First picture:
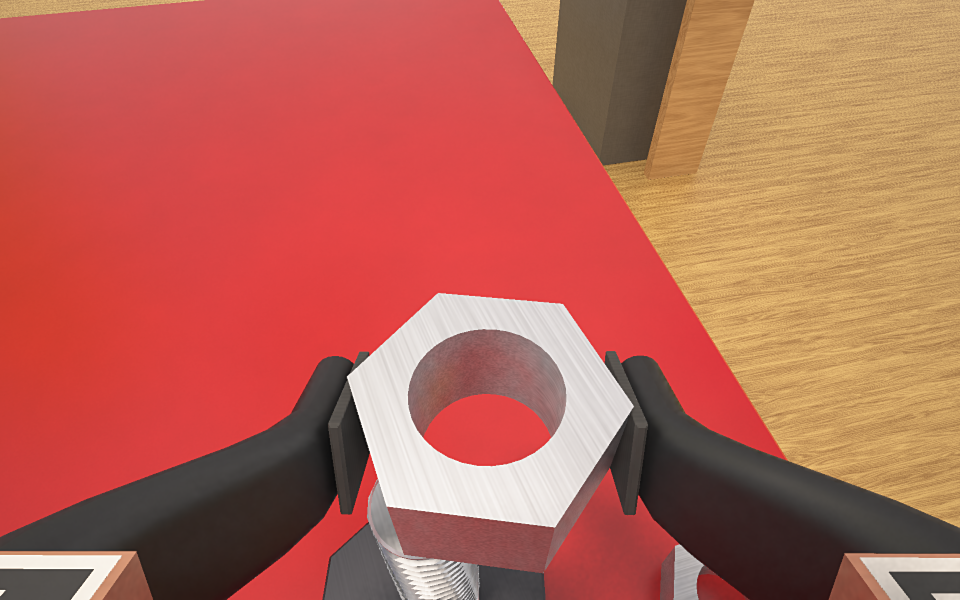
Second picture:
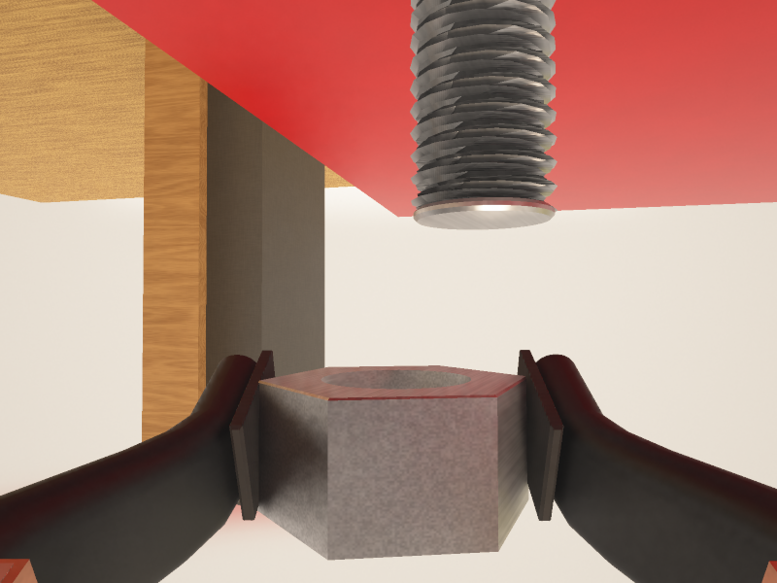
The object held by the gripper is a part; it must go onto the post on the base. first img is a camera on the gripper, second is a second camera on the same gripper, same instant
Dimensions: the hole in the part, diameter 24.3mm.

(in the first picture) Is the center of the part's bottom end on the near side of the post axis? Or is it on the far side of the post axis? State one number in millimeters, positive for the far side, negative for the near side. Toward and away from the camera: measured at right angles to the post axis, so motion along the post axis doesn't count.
-3.2
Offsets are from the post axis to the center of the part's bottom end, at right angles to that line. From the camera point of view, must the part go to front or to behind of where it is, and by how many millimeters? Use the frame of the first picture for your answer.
To behind, 3.2 mm
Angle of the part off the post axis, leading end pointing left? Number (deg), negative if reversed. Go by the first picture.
0
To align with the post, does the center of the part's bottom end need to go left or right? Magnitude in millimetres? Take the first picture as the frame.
14.1 mm left
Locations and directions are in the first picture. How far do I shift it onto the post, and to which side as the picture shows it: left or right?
14.1 mm to the left
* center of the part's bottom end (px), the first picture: (487, 451)
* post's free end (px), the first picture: (421, 502)
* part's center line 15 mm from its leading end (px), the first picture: (487, 409)
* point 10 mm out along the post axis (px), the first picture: (416, 482)
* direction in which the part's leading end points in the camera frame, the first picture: [0.01, 0.67, 0.74]
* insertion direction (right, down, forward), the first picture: [0.01, 0.67, 0.74]
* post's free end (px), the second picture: (482, 221)
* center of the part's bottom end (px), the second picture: (396, 378)
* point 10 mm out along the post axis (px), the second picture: (483, 281)
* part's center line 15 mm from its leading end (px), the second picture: (396, 471)
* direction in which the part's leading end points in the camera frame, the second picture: [0.00, -1.00, 0.03]
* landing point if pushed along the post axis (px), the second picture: (395, 220)
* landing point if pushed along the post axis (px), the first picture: (487, 506)
